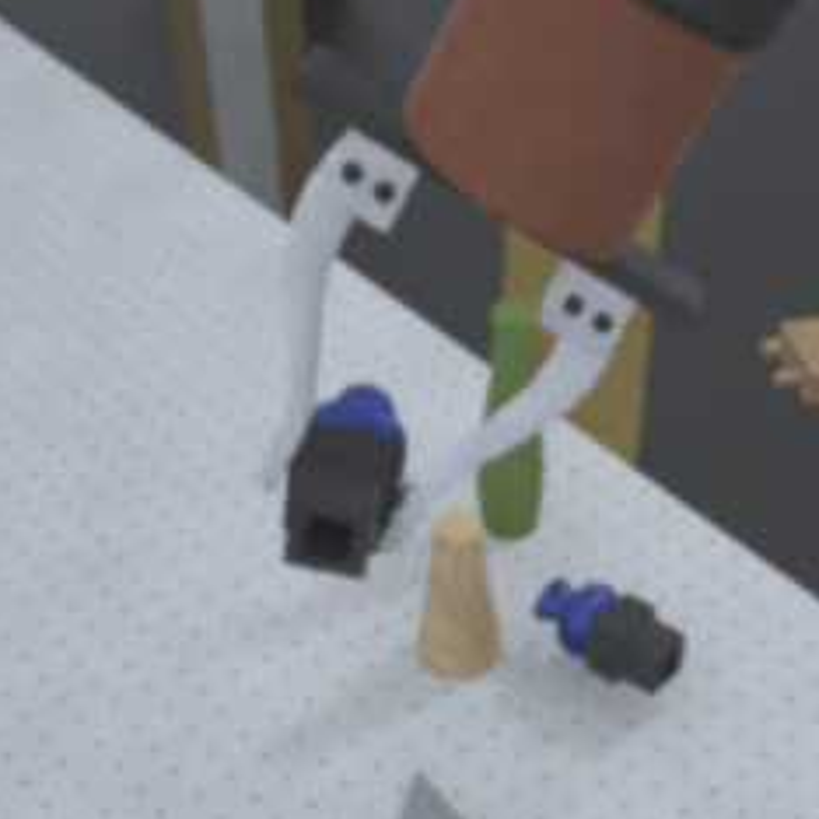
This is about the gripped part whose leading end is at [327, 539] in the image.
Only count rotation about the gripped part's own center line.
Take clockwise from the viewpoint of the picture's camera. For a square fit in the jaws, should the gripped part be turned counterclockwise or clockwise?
clockwise

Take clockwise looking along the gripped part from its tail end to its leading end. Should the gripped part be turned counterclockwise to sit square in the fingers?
yes

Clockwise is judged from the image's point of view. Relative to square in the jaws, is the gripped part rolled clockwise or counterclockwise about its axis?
counterclockwise

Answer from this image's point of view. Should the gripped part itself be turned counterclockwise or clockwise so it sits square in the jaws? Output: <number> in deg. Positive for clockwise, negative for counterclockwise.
18
